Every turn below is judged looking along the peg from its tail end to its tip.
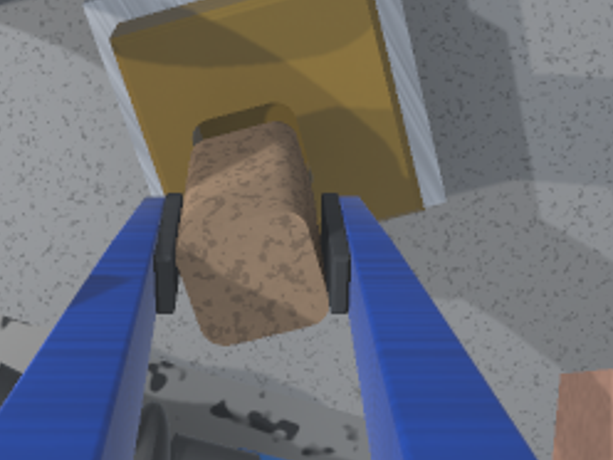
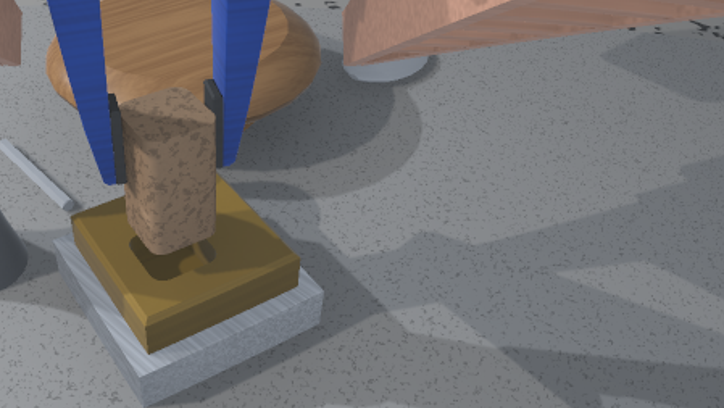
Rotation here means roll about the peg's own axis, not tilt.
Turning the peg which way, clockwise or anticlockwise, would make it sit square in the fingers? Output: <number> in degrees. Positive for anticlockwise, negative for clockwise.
-16
